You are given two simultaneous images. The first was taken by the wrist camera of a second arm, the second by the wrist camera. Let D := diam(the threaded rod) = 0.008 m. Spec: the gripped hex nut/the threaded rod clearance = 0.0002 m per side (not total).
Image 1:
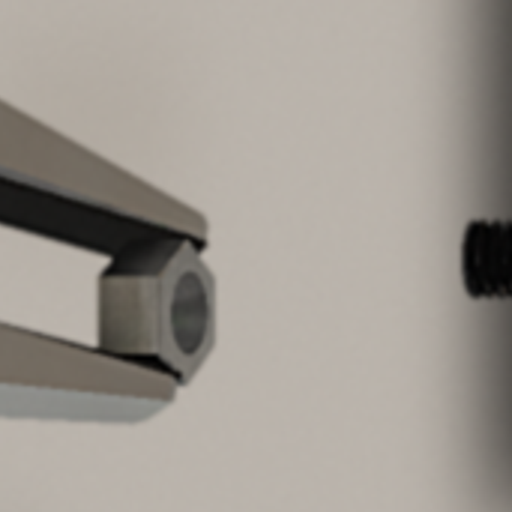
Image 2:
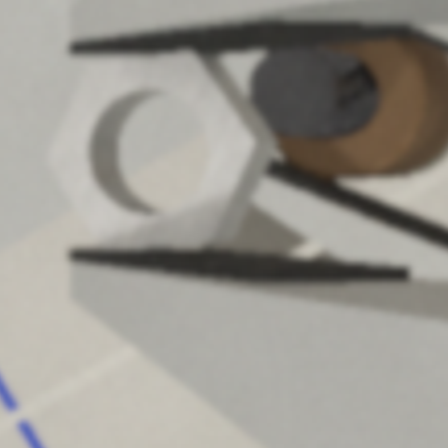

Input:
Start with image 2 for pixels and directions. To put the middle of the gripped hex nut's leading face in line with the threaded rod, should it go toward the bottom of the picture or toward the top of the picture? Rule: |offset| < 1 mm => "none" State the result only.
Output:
Up
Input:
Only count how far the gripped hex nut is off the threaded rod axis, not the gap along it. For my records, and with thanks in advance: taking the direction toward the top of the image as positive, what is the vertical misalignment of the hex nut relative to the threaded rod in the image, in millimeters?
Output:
-5 mm
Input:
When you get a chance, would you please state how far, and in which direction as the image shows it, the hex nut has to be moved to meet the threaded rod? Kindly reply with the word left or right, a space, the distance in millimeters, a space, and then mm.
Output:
right 2 mm
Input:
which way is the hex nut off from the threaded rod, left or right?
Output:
left
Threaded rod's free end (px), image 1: (470, 259)
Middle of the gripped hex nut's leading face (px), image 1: (189, 313)
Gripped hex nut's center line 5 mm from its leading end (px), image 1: (144, 312)
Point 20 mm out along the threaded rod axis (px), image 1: (276, 259)
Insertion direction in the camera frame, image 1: [0.97, 0.00, -0.25]
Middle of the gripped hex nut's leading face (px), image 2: (175, 152)
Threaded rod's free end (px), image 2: (292, 90)
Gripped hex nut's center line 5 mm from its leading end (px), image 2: (155, 151)
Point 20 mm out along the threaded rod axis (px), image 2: (232, 82)
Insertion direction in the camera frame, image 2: [0.41, 0.00, 0.91]
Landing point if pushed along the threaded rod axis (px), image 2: (271, 152)
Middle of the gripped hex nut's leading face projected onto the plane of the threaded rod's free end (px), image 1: (469, 315)
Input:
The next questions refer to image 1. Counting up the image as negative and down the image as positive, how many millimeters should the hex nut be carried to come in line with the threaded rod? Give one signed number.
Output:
-5 mm
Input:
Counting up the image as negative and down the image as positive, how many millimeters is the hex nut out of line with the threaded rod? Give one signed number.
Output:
+5 mm
